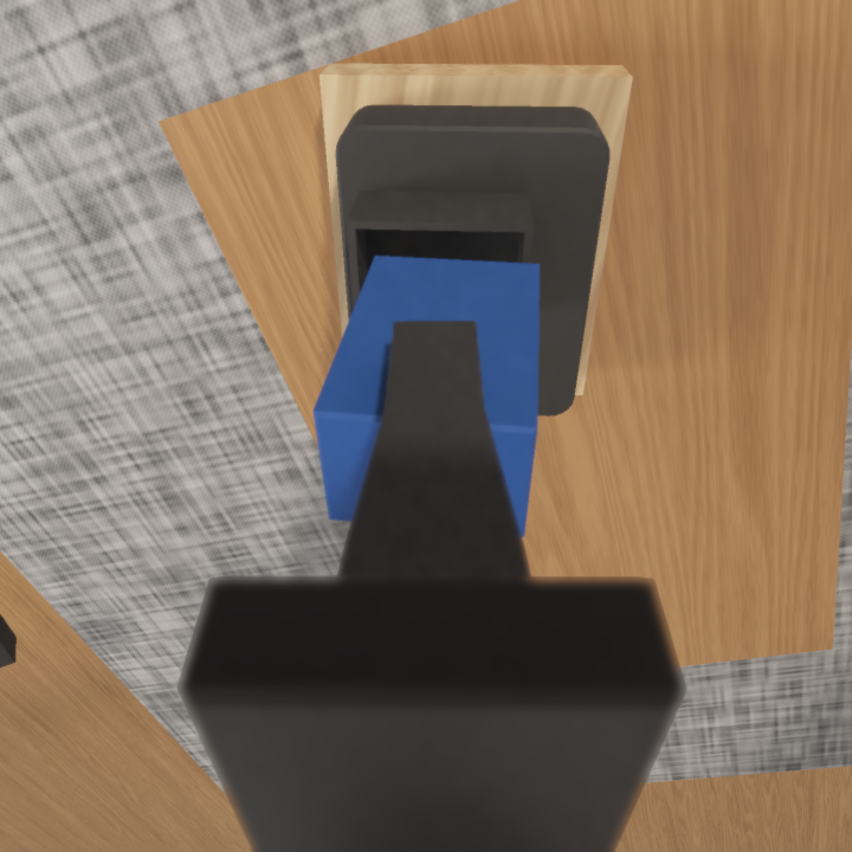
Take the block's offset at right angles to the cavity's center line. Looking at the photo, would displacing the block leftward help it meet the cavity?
Yes

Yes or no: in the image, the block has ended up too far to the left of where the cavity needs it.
No

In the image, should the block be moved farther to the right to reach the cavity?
No

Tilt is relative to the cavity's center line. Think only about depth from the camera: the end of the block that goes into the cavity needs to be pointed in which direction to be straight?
Away from the camera

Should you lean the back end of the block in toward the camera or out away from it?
toward

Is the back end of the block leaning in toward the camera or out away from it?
away

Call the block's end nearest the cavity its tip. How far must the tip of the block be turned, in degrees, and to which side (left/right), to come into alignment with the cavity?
4 degrees, left

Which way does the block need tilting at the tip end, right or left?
Left

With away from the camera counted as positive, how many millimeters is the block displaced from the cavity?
2.0 mm
